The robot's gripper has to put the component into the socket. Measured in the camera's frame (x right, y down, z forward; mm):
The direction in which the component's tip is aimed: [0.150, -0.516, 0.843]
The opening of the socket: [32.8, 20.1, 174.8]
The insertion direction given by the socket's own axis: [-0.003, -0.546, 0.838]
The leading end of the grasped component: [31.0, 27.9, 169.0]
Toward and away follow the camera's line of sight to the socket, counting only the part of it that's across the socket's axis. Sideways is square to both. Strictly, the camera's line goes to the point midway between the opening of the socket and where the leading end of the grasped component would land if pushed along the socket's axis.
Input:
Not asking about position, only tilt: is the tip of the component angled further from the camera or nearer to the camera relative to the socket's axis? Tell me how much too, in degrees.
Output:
4° further
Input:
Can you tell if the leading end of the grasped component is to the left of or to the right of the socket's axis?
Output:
Left
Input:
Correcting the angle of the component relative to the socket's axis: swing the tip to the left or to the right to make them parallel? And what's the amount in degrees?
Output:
8° left
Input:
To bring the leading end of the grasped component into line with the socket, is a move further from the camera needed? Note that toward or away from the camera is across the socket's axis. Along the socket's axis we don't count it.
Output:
No
